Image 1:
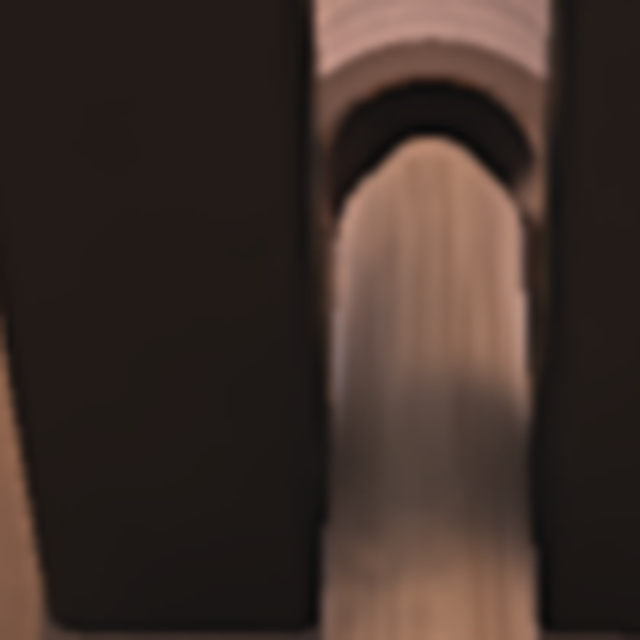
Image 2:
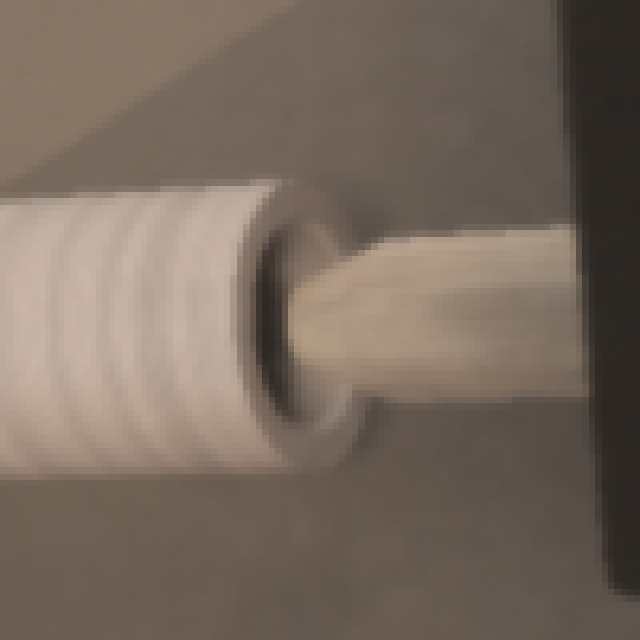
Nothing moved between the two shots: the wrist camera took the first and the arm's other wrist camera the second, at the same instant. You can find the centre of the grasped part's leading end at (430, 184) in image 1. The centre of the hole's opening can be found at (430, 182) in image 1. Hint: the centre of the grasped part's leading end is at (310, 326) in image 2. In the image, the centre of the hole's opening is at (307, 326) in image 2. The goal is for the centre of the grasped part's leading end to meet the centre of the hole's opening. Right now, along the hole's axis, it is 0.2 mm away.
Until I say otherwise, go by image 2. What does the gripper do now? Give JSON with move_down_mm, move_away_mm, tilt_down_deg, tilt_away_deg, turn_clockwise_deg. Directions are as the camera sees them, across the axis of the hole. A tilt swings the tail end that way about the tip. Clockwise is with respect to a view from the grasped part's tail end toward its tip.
{"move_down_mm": 0.0, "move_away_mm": 0.0, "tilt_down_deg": 0, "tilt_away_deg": 0, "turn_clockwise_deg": 0}
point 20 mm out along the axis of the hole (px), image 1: (428, 417)
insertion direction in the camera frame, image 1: [0.02, -0.67, 0.74]
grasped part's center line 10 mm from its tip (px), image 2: (482, 316)
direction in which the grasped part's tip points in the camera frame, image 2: [-0.93, 0.01, 0.36]
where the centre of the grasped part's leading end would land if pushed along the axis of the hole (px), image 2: (307, 326)
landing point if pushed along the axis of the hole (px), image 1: (430, 183)
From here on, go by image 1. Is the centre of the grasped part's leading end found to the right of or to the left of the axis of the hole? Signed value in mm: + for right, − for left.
0.0
